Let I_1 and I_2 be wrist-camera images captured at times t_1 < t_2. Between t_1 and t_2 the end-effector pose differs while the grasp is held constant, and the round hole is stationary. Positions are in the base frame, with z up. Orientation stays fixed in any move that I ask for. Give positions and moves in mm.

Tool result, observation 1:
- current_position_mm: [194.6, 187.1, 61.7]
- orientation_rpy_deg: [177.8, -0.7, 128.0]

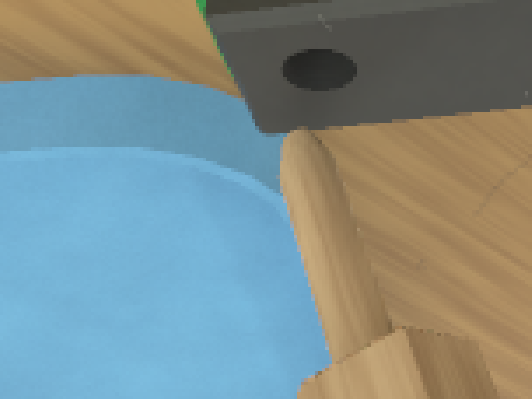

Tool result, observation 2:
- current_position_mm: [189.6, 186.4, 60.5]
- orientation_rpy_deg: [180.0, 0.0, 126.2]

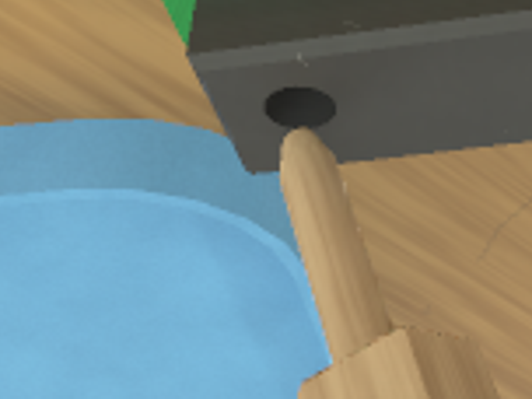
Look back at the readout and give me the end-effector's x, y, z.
[189.6, 186.4, 60.5]
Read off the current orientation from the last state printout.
[180.0, 0.0, 126.2]
